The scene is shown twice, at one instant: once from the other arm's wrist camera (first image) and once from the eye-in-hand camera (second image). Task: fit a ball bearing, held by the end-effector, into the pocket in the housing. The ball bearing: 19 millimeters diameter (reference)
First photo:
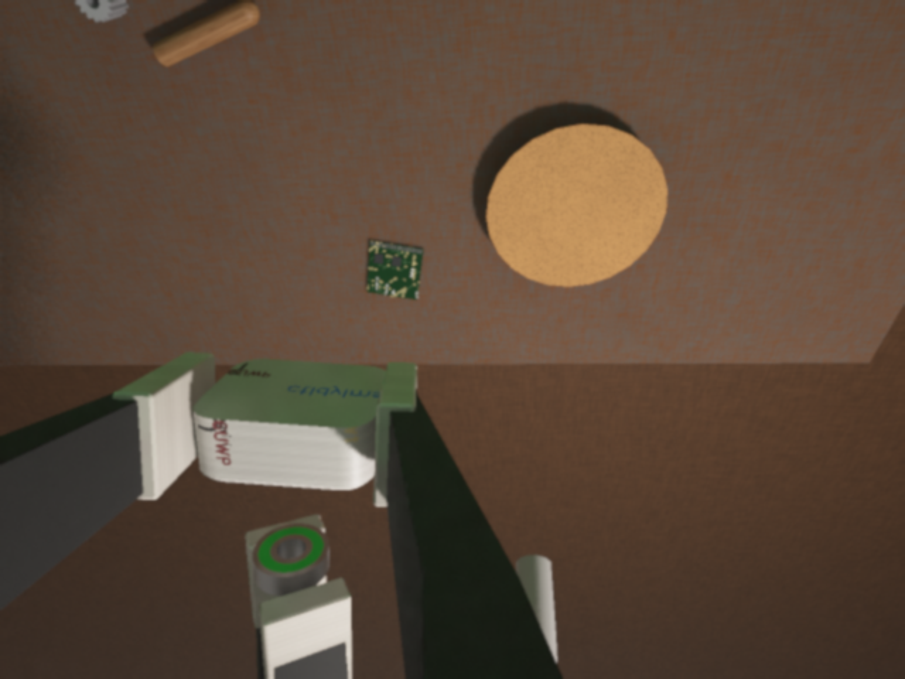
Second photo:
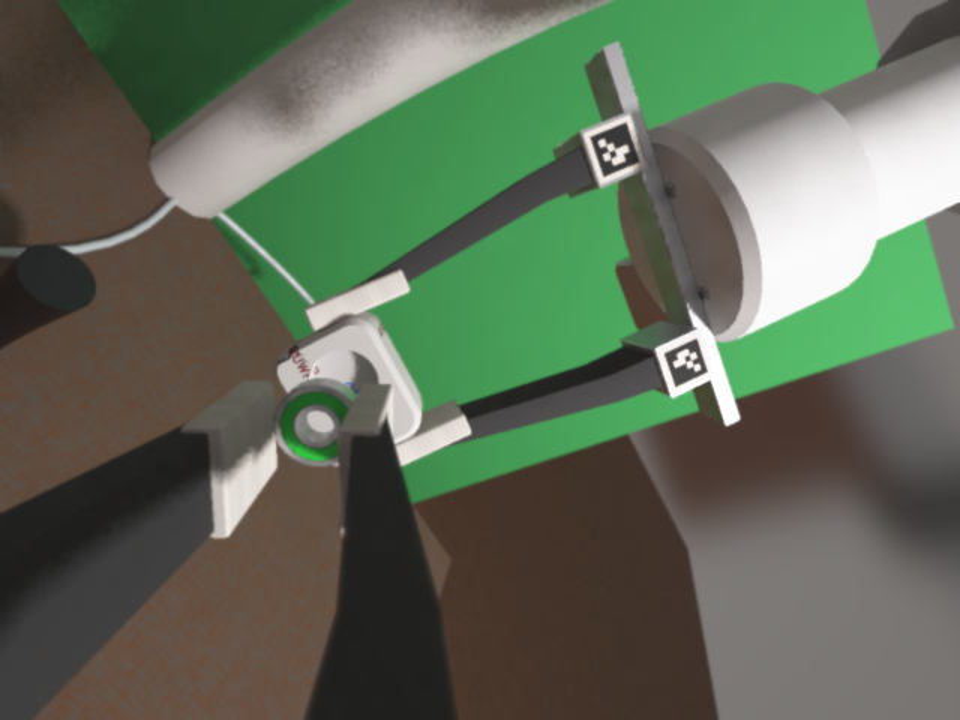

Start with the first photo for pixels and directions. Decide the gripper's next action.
It's lined up and straight, so push it straight in.
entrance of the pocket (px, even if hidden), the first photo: (285, 450)
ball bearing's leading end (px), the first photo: (291, 548)
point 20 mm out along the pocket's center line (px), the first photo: (289, 519)
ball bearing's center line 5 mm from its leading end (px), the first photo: (292, 563)
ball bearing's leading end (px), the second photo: (323, 417)
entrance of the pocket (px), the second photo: (344, 383)
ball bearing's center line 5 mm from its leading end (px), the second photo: (318, 424)
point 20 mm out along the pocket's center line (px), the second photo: (330, 405)
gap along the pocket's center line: 29 mm
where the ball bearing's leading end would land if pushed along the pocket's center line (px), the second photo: (344, 384)
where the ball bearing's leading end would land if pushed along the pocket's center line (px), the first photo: (285, 450)
